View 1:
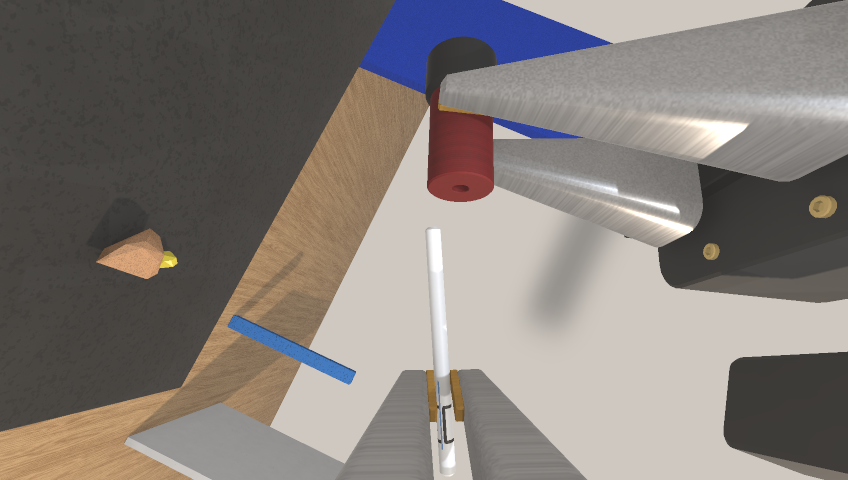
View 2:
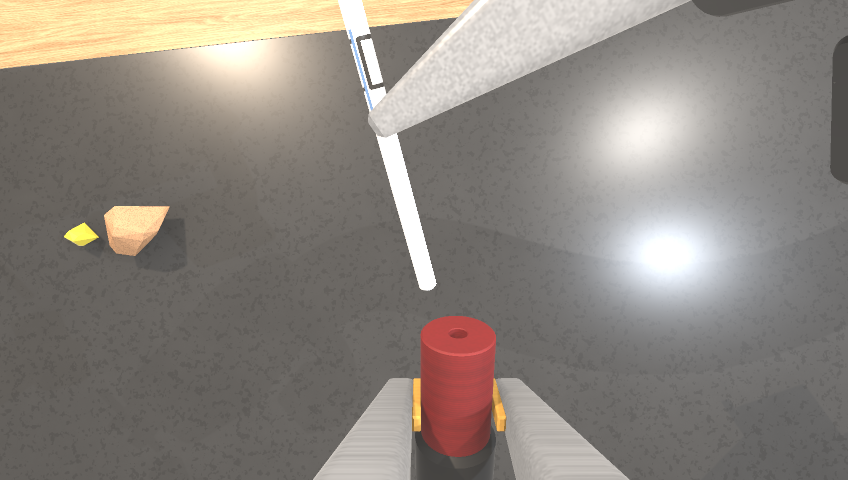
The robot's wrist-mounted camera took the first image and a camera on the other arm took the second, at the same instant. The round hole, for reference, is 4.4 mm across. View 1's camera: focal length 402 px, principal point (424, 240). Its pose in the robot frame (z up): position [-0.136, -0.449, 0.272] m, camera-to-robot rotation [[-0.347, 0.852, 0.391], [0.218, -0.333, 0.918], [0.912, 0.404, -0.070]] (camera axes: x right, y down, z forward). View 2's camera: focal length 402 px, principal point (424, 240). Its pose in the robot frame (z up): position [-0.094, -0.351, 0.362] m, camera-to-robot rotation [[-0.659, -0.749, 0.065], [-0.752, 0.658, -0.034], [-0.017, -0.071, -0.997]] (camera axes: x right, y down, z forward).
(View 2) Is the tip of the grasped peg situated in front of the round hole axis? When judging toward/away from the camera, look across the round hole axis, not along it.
no
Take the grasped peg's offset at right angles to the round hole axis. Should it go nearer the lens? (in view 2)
Yes
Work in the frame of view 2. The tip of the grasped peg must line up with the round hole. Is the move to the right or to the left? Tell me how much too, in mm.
right, 7.2 mm
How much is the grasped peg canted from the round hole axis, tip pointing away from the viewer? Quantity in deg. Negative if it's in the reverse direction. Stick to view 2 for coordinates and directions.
7
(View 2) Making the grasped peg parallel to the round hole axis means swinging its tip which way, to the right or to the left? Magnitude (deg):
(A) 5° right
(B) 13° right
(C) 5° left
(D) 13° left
D
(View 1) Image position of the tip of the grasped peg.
(432, 227)
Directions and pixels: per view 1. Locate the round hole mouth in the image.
(460, 188)
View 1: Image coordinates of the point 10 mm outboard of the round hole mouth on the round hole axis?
(459, 224)
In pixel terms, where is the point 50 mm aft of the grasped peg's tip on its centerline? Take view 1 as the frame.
(444, 418)
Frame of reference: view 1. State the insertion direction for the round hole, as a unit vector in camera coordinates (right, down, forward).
[0.04, -0.95, 0.32]
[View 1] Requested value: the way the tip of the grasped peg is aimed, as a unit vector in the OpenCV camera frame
[-0.06, -0.99, 0.08]
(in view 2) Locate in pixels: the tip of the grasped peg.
(428, 287)
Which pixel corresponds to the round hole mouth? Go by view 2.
(458, 333)
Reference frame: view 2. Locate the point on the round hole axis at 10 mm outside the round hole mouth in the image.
(459, 293)
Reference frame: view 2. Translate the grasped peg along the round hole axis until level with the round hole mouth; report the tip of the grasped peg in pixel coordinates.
(428, 319)
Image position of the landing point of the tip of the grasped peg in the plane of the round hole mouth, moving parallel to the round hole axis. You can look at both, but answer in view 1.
(433, 198)
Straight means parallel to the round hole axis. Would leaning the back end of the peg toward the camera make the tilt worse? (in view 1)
No
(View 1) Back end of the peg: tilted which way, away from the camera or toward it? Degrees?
Away from the camera, 14°
